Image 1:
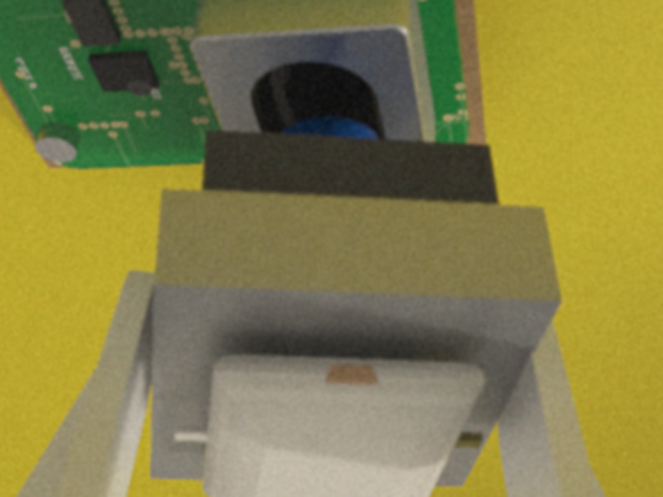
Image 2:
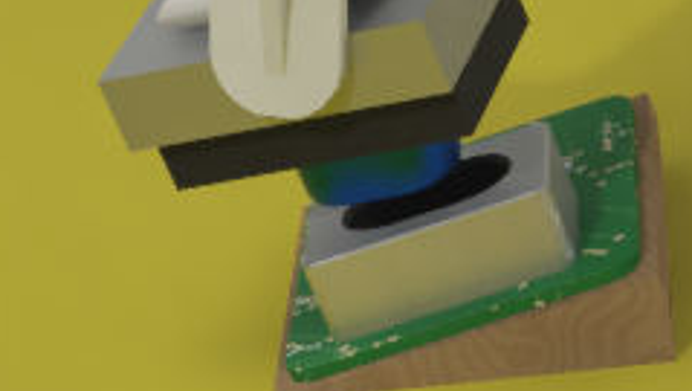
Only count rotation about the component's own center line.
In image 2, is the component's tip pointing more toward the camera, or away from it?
Away
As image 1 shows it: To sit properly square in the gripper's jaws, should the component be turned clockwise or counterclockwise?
Counterclockwise
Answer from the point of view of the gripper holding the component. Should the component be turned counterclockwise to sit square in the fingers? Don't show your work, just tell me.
Yes
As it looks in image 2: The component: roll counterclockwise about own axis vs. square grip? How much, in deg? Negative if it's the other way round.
-2
